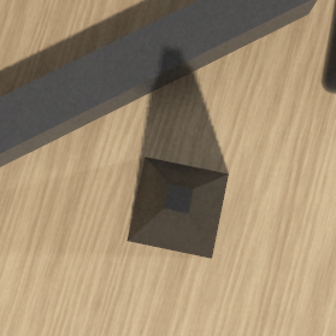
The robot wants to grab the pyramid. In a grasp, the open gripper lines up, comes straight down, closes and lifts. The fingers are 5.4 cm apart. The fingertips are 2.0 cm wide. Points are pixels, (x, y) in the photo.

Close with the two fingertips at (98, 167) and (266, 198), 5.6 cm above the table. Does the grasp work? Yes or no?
Yes
